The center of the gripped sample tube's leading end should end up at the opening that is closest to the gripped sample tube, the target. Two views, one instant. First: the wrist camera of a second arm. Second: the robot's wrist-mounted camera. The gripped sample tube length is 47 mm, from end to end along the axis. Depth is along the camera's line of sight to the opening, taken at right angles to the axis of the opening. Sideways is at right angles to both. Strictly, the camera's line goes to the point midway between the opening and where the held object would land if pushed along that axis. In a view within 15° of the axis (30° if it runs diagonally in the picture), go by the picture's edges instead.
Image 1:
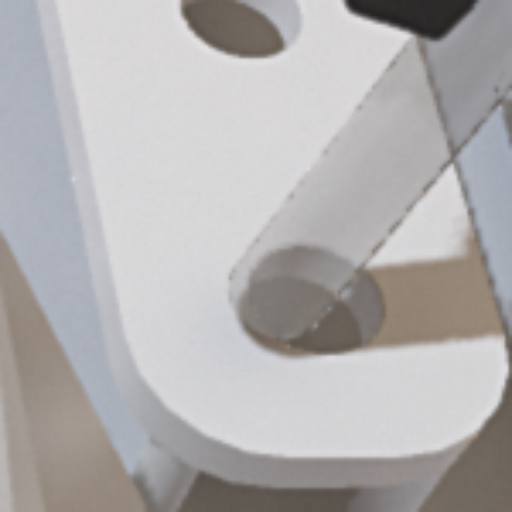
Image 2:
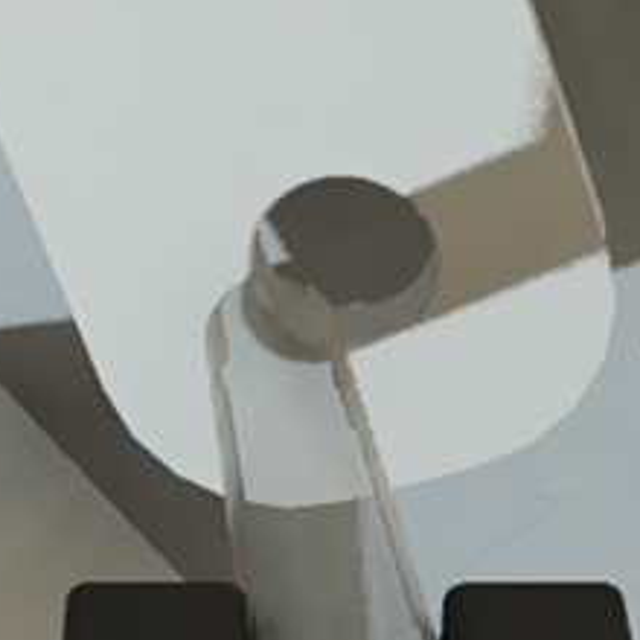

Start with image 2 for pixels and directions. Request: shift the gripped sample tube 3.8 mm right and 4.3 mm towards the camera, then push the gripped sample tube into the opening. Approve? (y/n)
No. Tilt the gripped sample tube's tail end 8.0° left and 7.9° away from the camera, pivoting on its tip. Then make that move, and slide it straight in.
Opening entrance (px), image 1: (315, 297)
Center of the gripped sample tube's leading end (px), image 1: (269, 303)
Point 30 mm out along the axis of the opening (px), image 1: (440, 83)
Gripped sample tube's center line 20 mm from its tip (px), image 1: (387, 155)
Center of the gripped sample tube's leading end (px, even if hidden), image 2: (270, 334)
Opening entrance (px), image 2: (343, 262)
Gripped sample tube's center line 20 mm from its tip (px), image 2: (301, 468)
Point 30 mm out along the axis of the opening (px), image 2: (315, 526)
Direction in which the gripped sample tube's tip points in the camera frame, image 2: [-0.06, -0.23, 0.97]
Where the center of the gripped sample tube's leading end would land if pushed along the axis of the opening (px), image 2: (274, 316)
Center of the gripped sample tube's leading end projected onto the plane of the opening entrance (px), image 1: (260, 319)
